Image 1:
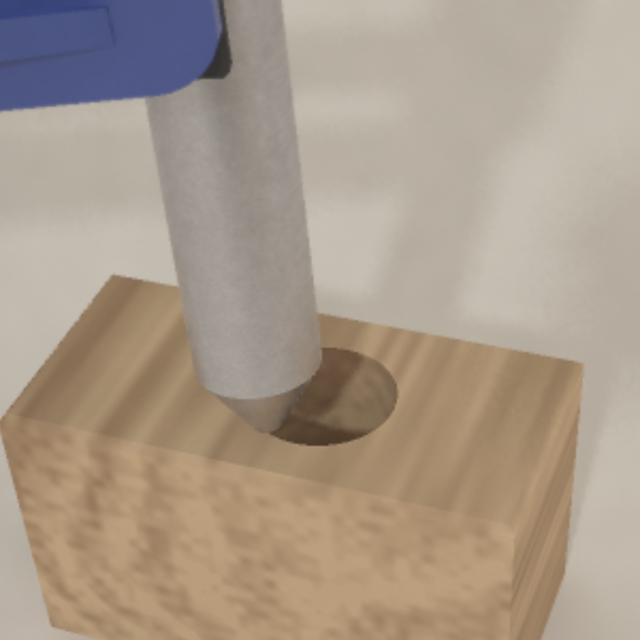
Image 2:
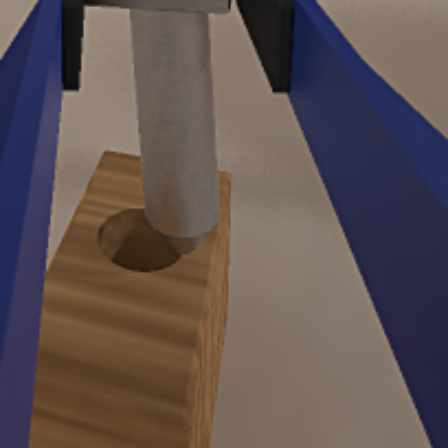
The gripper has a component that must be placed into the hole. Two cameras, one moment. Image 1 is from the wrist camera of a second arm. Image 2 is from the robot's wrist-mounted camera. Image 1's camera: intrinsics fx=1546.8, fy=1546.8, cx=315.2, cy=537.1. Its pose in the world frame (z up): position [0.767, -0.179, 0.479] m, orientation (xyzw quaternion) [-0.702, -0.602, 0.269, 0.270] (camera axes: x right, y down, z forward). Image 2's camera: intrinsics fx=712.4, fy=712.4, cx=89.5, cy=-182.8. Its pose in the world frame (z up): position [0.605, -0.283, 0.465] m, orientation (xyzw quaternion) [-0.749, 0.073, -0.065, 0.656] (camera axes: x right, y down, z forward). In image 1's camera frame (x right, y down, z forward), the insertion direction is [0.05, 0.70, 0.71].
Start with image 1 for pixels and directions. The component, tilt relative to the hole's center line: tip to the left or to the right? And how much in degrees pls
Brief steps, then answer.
Tip at (266, 423)
30 mm back along its center line: (228, 160)
If it were straight, that would be at (242, 174)
The difference has a component of 13.4 px to the left
At about 10.95 px/mm, that's 13.4 / 10.95 = 1.2 mm
Its rear end leans asin(1.2 / 30) = 2° that way, so its tip points to the right
Answer: 2° right
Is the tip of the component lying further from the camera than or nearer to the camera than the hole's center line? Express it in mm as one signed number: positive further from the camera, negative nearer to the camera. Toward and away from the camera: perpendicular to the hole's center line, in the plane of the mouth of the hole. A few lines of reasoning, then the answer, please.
Image 1: tip at (266, 423), hole at (322, 395)
Image 2: tip at (184, 248), hole at (141, 238)
Let g be the gap along the axis, d the offset away from image 1's camera, and s the offset to the right in image 1
s ≈ -6.1 mm
In image 1 it looks -2.6 mm out along the axis: 0.77 g + 0.64 d + 0.02 s = -2.6
In image 2 it looks 7.6 mm across the axis (right is positive): -0.98 d - 0.21 s = 7.6
Solving: g = 2.1 mm, d = -6.4 mm
Answer: -6.4
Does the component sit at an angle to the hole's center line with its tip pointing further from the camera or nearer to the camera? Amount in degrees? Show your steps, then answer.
Tip at (266, 423)
30 mm back along its center line: (228, 160)
If it were straight, that would be at (242, 174)
The difference has a component of 15.8 px further from the camera
At about 5.9 px/mm, that's 15.8 / 5.9 = 2.7 mm
Its rear end leans asin(2.7 / 30) = 5° that way, so its tip points nearer to the camera
Answer: 5° nearer
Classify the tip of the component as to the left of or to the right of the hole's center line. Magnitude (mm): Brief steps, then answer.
Tip at (266, 423), hole at (322, 395)
Gap along the axis ≈ 2.2 mm
Pushed straight in, it lands at (268, 439)
Its miss has a component of 56.9 px to the left
Scale that way ≈ 9.35 px/mm
Offset = 56.9 / 9.35 = 6.1 mm
Answer: 6.1 mm left
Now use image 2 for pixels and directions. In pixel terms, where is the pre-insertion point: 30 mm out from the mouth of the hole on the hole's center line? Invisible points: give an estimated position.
(143, 86)
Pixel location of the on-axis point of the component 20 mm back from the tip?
(177, 147)
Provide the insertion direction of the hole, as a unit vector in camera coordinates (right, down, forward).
[0.00, 0.99, 0.13]
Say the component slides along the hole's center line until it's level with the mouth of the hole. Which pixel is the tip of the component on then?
(184, 259)
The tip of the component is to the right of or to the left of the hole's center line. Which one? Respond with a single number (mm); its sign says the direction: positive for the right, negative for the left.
+7.8
